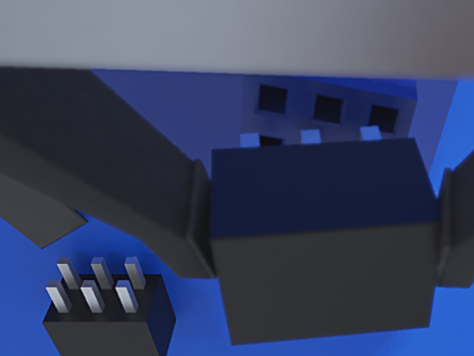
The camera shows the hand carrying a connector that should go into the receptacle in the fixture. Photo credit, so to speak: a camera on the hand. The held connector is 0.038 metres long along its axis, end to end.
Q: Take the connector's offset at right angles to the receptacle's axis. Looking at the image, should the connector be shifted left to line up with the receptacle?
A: No
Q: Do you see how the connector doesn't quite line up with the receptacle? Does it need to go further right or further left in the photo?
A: It needs to go further right.
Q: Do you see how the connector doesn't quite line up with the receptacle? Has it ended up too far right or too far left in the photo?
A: It's ended up too far left.
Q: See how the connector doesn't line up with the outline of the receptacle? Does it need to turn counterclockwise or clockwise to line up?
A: clockwise
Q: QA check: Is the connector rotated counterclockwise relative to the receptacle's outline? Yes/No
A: Yes
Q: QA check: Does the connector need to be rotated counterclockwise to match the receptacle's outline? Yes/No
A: No
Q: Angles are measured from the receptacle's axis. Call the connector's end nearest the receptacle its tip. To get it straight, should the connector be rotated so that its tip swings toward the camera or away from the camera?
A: Toward the camera
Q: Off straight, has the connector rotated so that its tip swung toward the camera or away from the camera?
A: Away from the camera
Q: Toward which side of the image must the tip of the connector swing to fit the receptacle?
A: Right
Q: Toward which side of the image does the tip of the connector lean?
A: Left
